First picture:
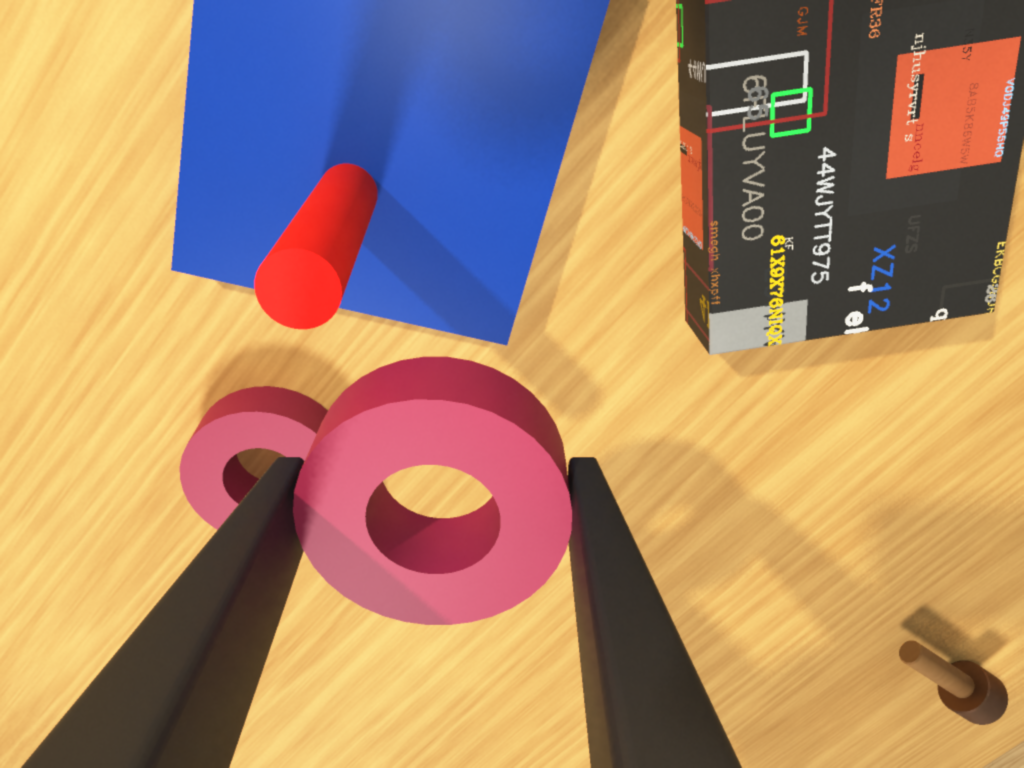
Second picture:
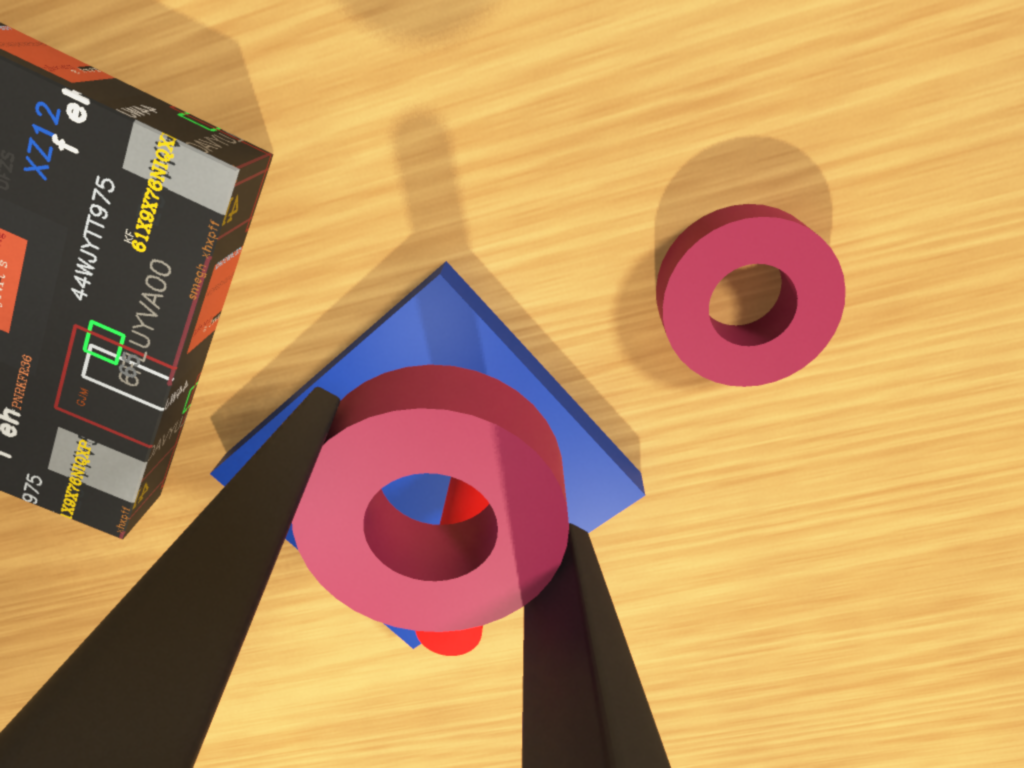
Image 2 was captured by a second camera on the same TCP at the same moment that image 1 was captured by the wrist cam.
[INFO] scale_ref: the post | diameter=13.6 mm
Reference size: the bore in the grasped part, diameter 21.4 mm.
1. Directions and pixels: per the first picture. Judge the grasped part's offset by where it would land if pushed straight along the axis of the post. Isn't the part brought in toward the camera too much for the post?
No
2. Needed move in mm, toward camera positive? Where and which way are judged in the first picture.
26 mm
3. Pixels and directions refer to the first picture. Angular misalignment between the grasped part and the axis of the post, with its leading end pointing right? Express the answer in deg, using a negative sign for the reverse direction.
+3.8
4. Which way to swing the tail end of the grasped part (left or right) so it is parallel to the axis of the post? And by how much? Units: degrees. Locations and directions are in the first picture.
3.8 degrees right
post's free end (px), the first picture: (298, 290)
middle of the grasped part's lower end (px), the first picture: (440, 468)
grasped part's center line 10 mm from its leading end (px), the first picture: (435, 502)
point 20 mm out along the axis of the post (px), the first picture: (272, 341)
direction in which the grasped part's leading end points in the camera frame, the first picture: [0.00, -0.45, 0.89]
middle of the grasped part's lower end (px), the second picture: (438, 475)
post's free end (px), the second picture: (448, 630)
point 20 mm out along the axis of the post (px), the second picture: (434, 710)
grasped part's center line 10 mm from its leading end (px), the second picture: (433, 510)
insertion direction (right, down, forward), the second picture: [0.06, -0.42, 0.91]
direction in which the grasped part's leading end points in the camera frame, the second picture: [0.00, -0.45, 0.89]
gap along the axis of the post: 4 mm
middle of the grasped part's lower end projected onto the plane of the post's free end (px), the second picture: (441, 465)
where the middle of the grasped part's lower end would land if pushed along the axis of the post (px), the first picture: (441, 457)
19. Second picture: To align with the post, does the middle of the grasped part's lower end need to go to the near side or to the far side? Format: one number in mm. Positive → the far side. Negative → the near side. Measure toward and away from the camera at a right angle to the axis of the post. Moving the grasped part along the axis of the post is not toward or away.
+38
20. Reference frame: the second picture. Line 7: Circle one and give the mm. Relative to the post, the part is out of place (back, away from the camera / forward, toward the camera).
Forward, toward the camera, 38 mm
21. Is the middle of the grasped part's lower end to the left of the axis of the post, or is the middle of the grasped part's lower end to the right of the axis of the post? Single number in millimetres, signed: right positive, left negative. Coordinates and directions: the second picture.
-8
